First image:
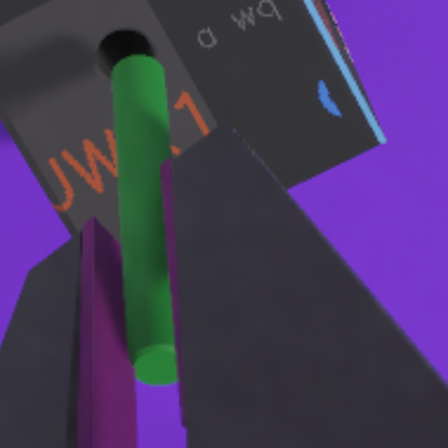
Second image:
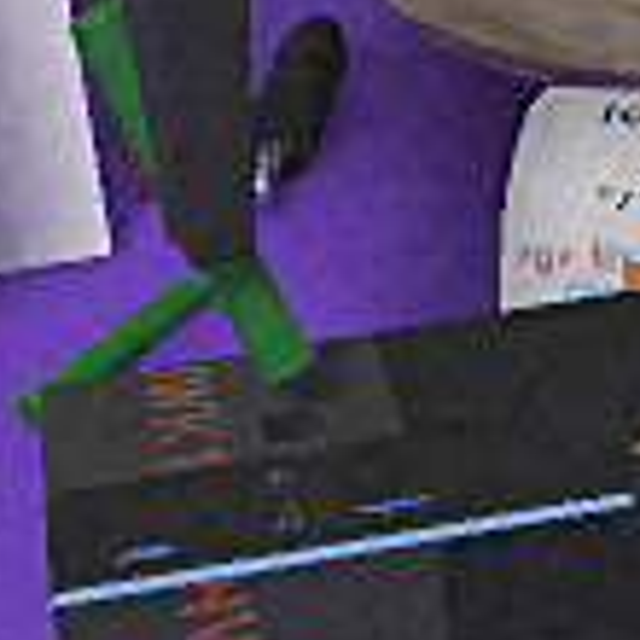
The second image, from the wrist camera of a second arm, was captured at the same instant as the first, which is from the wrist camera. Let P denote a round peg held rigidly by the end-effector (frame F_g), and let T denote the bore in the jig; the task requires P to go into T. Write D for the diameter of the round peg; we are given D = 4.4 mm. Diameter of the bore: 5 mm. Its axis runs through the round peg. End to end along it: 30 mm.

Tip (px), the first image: (137, 72)
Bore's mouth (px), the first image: (124, 57)
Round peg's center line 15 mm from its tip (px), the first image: (148, 207)
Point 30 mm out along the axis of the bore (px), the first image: (131, 222)
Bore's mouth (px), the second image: (292, 422)
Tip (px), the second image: (289, 370)
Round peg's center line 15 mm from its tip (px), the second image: (194, 194)
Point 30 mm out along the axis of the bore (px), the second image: (242, 43)
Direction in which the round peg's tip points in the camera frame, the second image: [0.41, 0.83, 0.39]
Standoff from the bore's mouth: 5.1 mm
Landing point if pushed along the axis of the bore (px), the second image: (297, 430)
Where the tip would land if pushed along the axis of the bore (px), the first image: (136, 49)
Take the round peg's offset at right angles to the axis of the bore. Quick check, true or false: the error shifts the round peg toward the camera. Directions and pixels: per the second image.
True
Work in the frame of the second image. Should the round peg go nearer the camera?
No
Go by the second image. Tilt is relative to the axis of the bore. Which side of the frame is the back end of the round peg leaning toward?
Left
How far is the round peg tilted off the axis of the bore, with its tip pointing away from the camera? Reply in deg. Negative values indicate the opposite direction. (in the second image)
-7
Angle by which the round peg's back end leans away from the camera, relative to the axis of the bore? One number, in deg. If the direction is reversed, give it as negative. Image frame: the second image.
+7
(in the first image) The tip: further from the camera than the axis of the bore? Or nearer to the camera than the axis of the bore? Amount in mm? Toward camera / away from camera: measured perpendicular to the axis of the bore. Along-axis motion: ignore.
0.7 mm nearer
